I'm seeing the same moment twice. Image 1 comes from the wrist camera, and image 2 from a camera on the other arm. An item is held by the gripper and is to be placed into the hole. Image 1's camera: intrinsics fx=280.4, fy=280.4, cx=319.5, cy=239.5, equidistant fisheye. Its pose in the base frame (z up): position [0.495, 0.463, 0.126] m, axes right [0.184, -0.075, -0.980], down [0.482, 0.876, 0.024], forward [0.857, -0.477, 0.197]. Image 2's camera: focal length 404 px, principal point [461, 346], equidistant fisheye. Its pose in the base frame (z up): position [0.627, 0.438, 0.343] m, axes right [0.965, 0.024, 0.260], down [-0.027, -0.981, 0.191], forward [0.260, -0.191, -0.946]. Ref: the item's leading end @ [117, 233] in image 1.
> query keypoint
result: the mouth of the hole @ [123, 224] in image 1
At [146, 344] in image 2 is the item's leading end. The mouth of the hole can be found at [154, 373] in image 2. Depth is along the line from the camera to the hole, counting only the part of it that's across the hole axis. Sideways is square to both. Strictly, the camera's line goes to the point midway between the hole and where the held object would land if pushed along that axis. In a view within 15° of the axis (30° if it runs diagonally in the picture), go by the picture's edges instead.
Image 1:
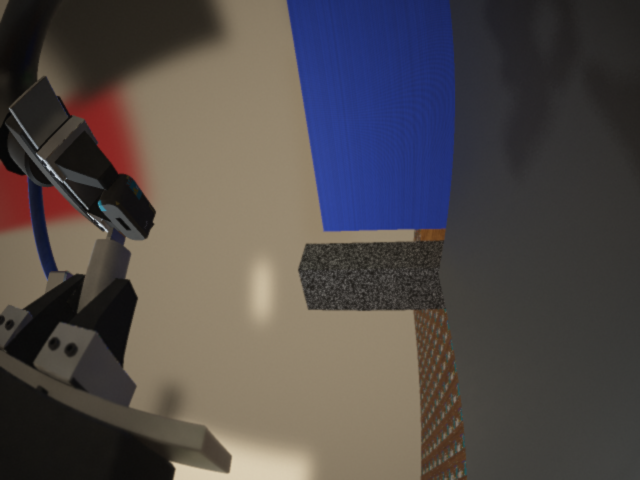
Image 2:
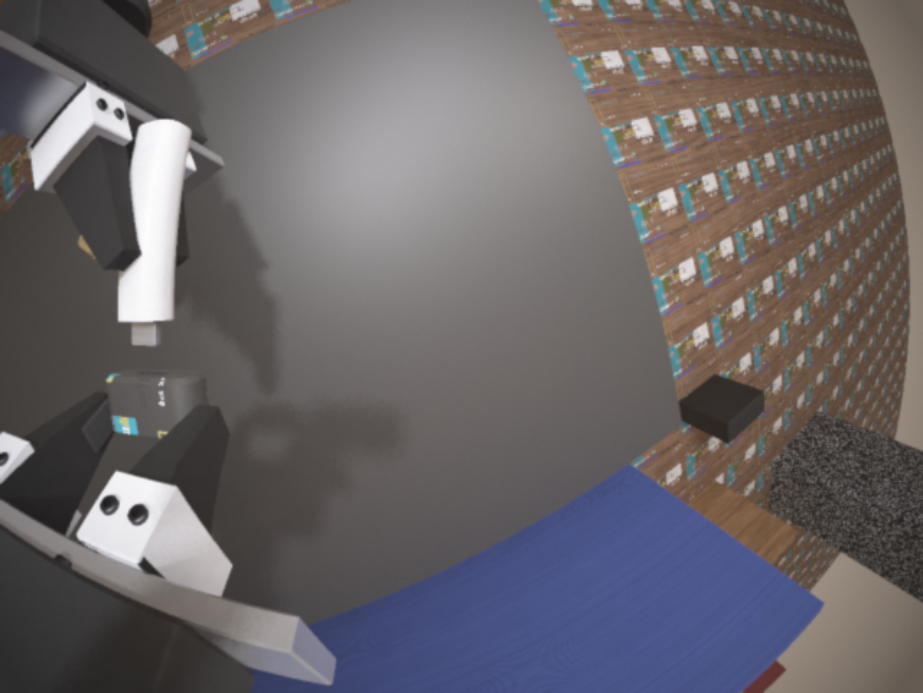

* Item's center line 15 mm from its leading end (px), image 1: [108, 265]
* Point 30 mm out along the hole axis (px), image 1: [104, 284]
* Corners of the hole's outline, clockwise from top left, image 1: [115, 218], [120, 218], [131, 230], [126, 230]
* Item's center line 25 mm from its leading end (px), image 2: [147, 258]
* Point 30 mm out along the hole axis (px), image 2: [149, 265]
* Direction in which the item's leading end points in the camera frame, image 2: [-0.04, 0.99, 0.10]
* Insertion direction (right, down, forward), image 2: [-0.01, 0.99, 0.12]
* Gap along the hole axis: 8 mm
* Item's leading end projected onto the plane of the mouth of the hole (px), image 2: [148, 370]
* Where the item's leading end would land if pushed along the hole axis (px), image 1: [123, 218]
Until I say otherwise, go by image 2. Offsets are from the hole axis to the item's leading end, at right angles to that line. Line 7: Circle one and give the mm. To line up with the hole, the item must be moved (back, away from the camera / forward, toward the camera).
Forward, toward the camera, 6 mm
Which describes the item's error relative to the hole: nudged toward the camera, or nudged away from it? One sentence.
It's nudged away from the camera.
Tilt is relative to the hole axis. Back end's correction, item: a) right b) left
b
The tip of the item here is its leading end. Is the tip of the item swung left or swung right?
It's swung left.
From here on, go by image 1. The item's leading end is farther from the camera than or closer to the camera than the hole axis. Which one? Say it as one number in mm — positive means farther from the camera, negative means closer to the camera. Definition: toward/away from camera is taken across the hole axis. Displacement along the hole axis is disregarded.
-6
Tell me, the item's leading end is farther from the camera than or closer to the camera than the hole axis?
Closer
